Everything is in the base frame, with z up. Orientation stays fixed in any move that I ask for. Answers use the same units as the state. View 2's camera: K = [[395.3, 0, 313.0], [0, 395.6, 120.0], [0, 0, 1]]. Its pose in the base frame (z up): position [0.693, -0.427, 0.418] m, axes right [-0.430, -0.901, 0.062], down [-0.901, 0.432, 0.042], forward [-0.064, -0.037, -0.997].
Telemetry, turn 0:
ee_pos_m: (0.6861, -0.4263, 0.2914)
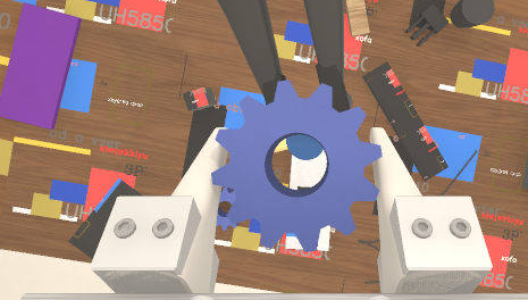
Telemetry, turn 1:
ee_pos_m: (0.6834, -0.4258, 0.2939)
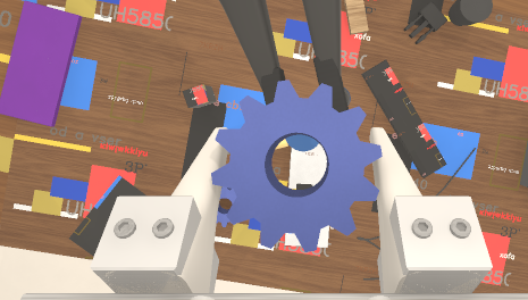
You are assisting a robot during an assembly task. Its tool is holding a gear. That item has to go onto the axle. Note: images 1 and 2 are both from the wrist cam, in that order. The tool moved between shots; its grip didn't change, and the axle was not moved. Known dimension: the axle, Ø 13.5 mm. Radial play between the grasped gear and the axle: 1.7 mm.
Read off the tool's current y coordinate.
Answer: -0.4258 m
